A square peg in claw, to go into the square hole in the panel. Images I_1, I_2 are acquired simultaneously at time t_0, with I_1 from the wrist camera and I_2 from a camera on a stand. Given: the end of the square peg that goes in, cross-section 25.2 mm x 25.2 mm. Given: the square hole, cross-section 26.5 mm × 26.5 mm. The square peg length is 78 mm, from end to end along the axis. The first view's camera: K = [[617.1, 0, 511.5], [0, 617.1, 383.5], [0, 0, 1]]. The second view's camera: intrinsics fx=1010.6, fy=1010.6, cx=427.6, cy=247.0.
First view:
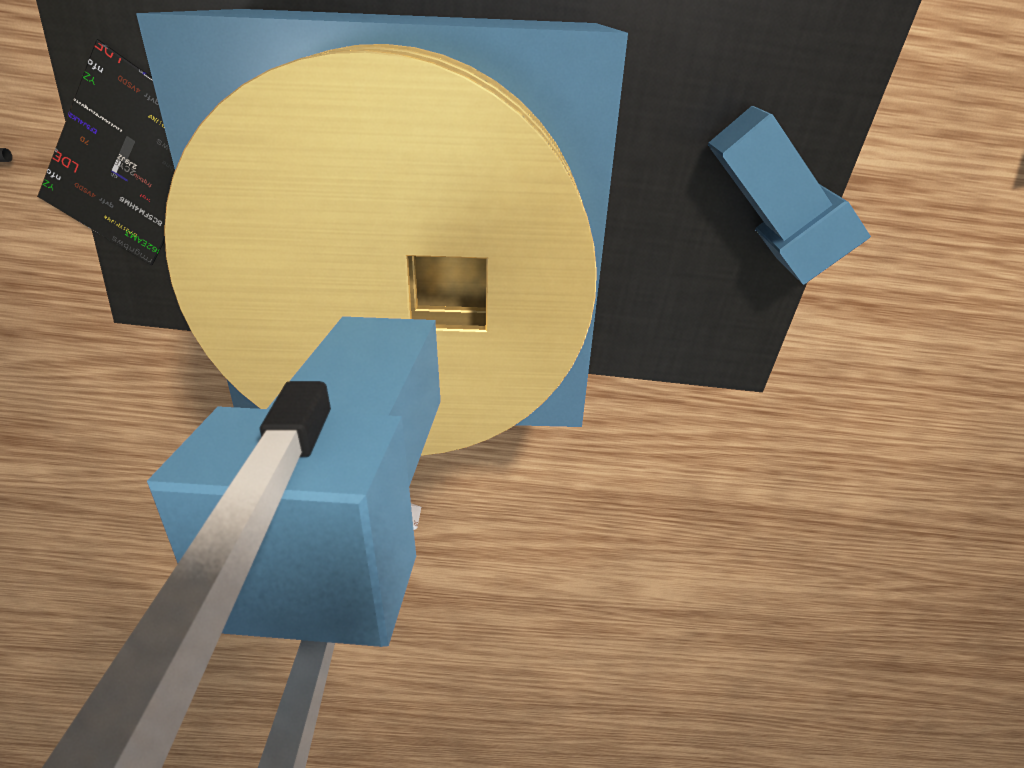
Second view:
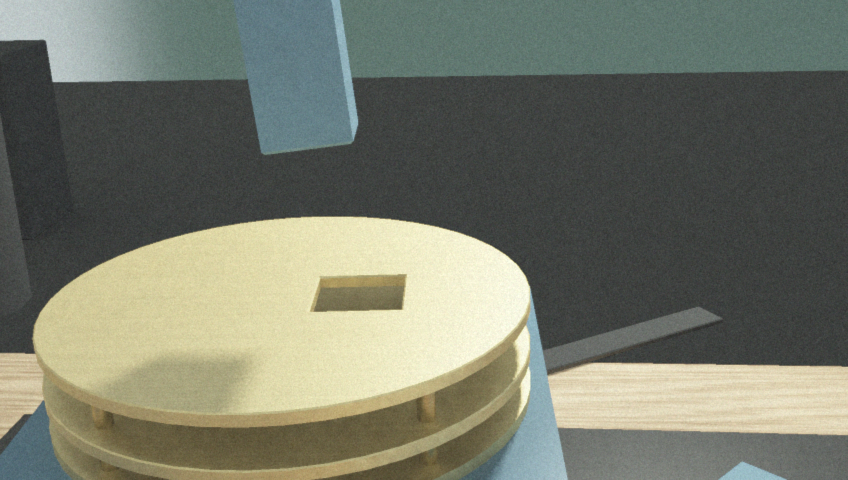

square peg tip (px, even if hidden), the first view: (393, 358)
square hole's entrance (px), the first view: (447, 294)
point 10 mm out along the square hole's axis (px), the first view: (444, 307)
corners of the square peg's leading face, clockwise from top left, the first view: (347, 318), (432, 321), (438, 397), (357, 393)
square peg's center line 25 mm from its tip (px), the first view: (367, 406)
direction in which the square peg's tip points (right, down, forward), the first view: [0.09, -0.50, 0.86]
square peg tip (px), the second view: (312, 140)
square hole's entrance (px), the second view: (359, 292)
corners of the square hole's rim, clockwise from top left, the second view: (320, 276), (405, 274), (401, 309), (308, 311)
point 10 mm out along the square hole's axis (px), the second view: (357, 260)
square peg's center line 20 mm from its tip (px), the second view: (300, 69)
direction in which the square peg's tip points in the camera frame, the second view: [0.13, 0.94, 0.31]
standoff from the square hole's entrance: 46.4 mm
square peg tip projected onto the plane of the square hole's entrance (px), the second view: (323, 291)
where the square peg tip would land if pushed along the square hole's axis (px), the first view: (415, 291)

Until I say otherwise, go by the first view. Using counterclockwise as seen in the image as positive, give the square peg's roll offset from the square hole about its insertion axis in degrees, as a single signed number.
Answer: 2

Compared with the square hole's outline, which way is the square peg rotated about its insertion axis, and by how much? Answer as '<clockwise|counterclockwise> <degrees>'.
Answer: counterclockwise 2

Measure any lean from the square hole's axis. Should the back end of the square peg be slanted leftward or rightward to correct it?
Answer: It should be slanted rightward.

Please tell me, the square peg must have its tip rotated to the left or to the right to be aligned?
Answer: To the left.

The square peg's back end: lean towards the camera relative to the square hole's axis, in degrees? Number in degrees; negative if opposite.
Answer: 0
